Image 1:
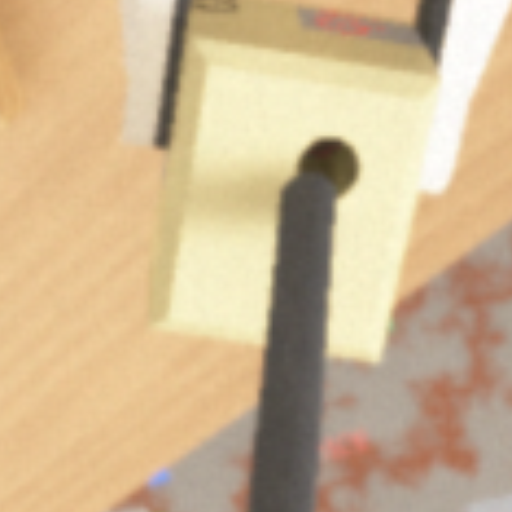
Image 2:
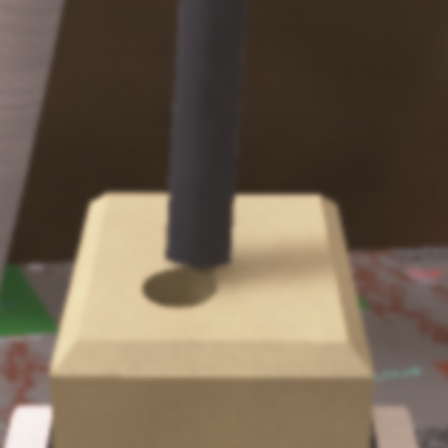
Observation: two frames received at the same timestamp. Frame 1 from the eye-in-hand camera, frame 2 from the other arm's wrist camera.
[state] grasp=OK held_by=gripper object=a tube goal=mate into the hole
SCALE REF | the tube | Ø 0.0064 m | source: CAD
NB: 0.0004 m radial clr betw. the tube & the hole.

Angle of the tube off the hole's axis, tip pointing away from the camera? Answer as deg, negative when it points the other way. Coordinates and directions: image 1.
-16

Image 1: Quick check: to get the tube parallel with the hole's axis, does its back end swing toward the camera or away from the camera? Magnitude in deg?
Toward, 16°

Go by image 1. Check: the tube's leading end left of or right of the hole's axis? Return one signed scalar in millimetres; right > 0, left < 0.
-2.9

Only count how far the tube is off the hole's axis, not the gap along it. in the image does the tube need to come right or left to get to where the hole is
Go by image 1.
right

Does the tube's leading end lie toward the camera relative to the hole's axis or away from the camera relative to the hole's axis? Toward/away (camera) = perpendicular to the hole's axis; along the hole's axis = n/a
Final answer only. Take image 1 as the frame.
Away

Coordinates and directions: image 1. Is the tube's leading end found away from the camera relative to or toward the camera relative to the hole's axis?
Away

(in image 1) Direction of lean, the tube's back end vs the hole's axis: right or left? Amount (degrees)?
Left, 11°

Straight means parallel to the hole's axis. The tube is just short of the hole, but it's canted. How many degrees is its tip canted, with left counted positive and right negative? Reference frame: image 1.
-11°
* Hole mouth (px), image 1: (328, 169)
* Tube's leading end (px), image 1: (308, 198)
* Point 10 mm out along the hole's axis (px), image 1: (335, 195)
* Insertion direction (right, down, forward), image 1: [0.00, -0.54, 0.84]
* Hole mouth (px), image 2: (179, 287)
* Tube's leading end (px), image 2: (197, 259)
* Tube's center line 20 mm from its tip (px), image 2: (210, 53)
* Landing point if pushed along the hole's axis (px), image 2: (197, 270)
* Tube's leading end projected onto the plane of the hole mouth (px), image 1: (307, 194)
